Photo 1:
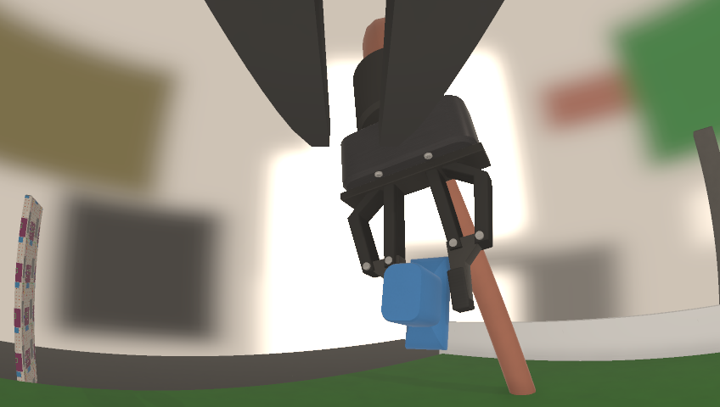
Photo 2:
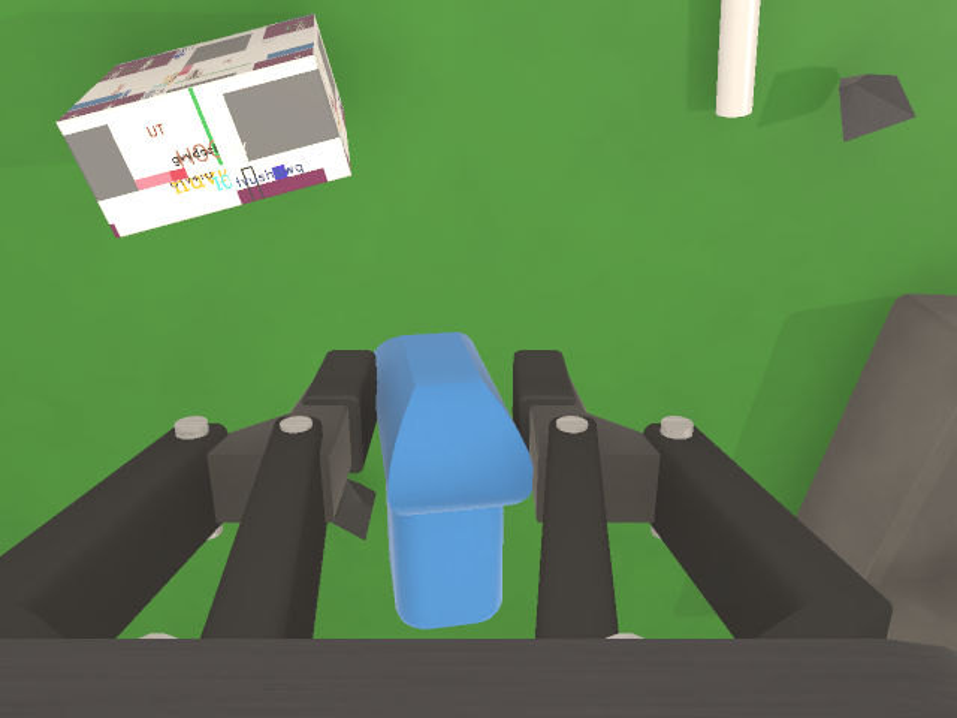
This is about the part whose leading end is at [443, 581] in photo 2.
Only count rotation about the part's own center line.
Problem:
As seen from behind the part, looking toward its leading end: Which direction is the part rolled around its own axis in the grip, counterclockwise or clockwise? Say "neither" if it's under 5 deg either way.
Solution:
Counterclockwise

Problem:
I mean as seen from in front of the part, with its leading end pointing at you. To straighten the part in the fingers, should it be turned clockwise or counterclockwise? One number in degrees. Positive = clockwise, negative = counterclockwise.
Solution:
-10.3

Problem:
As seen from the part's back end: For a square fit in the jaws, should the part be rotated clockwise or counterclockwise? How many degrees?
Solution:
10.3 deg clockwise

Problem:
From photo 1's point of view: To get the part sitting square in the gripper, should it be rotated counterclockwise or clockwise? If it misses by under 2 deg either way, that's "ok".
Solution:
Counterclockwise

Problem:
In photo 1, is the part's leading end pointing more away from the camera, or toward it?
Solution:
Toward
